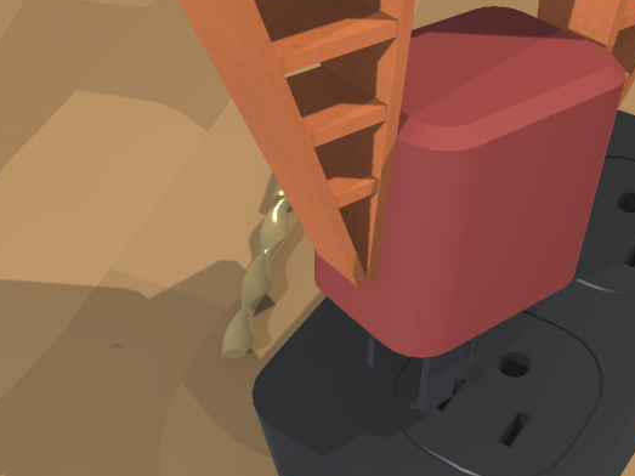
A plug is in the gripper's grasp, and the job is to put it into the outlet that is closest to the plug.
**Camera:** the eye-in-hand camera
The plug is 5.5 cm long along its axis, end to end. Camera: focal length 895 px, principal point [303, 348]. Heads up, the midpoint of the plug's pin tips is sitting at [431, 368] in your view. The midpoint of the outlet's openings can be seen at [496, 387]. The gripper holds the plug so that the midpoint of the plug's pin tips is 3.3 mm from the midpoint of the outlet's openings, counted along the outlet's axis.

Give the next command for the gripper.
Tilt the plug's rear end 6.7° left and 12.1° toward the camera, pivoting on its leading end. Twist it 15.4° counterclockwise, as seen from its rear end. Move the plug 11 mm right and 1 mm toward the camera. Then slide it straight in.
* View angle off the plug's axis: 46.3°
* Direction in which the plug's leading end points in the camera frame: [0.00, 0.73, 0.68]
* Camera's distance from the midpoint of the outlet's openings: 15.5 cm
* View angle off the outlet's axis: 33.1°
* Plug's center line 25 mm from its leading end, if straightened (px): [427, 272]
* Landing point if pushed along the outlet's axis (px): [432, 379]
